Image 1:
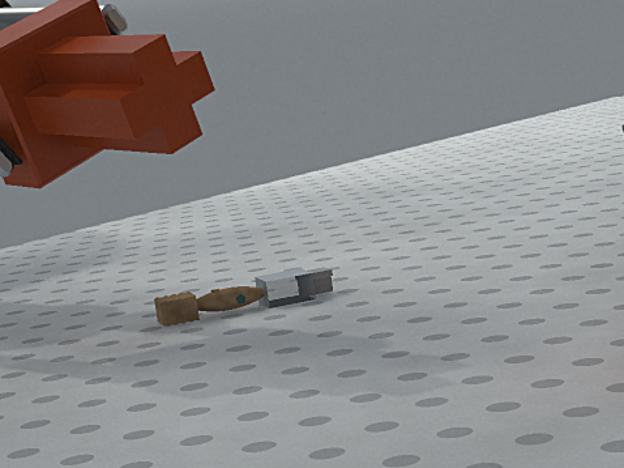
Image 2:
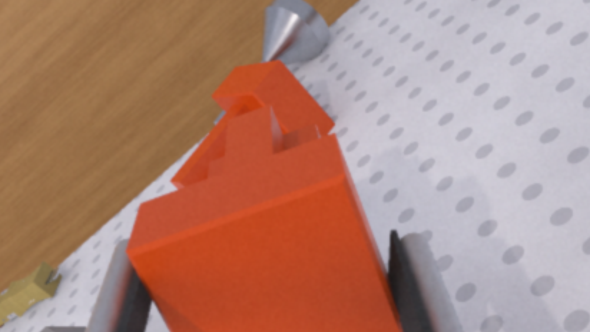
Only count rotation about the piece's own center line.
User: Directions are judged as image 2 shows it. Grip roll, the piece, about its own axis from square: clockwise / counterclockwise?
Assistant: Counterclockwise

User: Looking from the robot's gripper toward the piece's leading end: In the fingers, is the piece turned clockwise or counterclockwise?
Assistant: Counterclockwise

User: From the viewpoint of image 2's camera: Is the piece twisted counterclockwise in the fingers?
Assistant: Yes

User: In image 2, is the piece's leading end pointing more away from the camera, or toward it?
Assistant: Away
